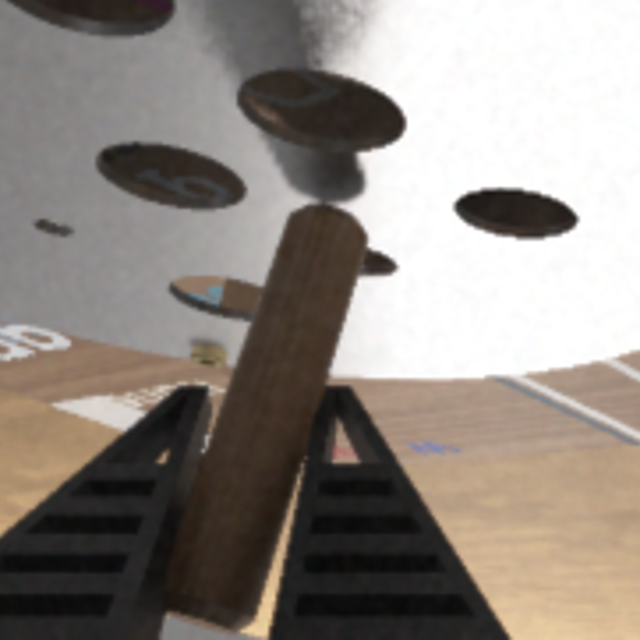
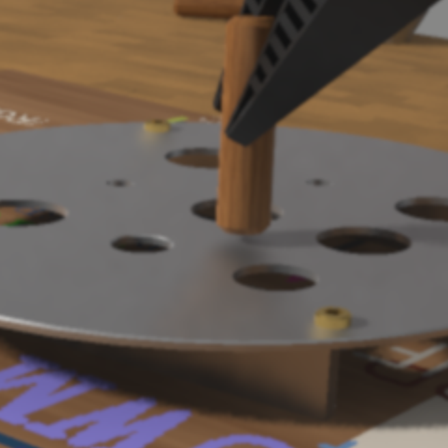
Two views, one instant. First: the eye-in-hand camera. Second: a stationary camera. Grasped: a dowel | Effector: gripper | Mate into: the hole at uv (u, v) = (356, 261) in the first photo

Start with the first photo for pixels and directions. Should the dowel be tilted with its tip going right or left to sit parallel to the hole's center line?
left
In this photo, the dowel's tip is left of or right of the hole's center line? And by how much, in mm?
4 mm left
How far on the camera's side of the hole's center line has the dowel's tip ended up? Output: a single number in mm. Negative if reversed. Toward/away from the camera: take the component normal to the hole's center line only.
18
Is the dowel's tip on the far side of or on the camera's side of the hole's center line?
camera's side
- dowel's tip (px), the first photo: (332, 217)
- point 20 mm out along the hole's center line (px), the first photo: (325, 427)
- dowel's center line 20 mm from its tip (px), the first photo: (274, 394)
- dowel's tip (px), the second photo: (243, 231)
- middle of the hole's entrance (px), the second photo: (141, 243)
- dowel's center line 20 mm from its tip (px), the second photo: (248, 126)
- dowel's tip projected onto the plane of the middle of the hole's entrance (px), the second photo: (242, 240)
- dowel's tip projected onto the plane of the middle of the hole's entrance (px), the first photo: (335, 203)
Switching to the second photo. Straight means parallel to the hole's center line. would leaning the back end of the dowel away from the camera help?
no
